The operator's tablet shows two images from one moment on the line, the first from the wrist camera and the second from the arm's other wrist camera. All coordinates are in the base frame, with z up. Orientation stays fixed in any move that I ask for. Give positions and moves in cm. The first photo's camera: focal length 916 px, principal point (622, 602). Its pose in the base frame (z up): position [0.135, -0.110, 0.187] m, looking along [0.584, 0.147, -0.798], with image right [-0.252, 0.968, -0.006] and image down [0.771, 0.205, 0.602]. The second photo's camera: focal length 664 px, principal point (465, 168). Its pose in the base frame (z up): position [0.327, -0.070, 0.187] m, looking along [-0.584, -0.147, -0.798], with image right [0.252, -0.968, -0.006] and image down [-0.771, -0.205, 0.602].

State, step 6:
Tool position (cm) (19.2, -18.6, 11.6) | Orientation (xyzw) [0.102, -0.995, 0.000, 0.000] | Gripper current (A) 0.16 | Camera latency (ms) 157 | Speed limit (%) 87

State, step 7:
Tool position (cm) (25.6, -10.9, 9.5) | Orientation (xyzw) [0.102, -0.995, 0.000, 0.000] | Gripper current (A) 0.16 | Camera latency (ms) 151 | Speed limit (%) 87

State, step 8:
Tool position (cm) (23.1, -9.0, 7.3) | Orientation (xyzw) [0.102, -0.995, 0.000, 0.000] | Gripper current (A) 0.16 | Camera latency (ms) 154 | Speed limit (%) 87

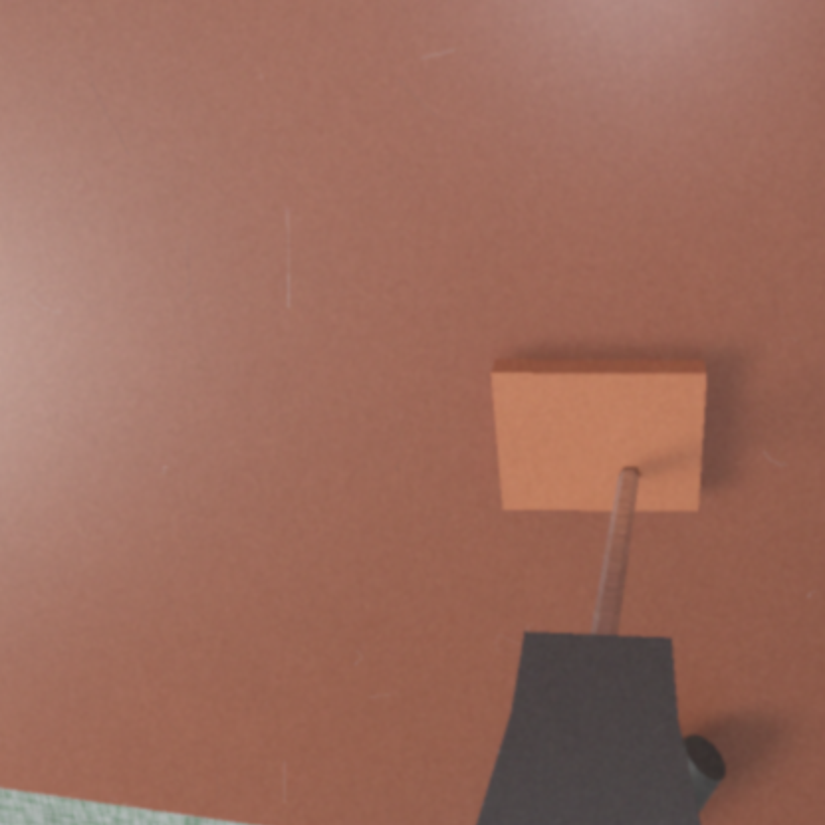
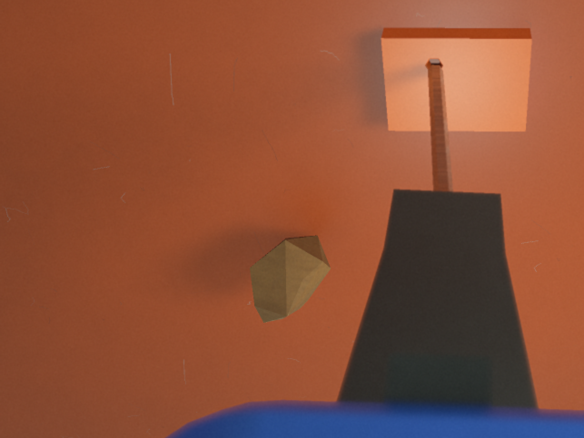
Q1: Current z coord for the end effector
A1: 7.3
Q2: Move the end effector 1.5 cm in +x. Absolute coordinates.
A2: (24.6, -9.0, 7.3)
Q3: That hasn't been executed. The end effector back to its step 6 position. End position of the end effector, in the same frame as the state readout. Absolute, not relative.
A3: (19.2, -18.6, 11.6)
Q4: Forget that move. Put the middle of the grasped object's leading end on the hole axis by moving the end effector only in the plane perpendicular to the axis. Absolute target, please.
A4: (23.1, -8.9, 7.3)
